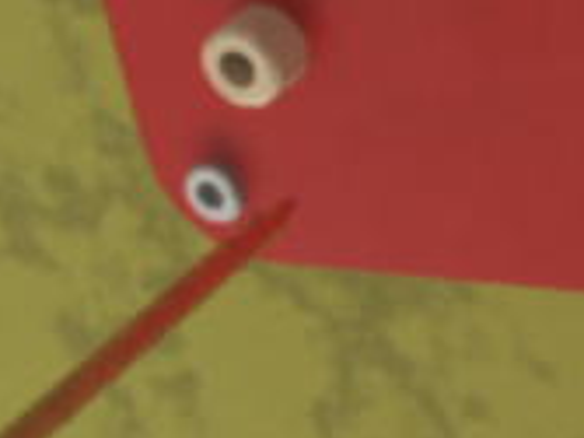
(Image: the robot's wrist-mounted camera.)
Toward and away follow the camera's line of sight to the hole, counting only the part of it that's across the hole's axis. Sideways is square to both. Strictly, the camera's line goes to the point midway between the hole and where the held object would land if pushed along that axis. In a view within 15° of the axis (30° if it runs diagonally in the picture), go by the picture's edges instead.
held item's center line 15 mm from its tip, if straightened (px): [148, 327]
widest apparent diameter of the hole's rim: 43 px
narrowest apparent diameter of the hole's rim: 32 px
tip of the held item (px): [295, 198]
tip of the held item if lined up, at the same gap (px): [175, 117]
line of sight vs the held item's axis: 44 degrees
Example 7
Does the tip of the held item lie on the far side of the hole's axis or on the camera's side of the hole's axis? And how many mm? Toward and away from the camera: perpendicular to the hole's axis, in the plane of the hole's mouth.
camera's side, 2.9 mm
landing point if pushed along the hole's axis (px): [355, 147]
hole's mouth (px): [237, 69]
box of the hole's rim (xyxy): [218, 50, 255, 88]
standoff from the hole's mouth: 6.7 mm
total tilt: 0 degrees
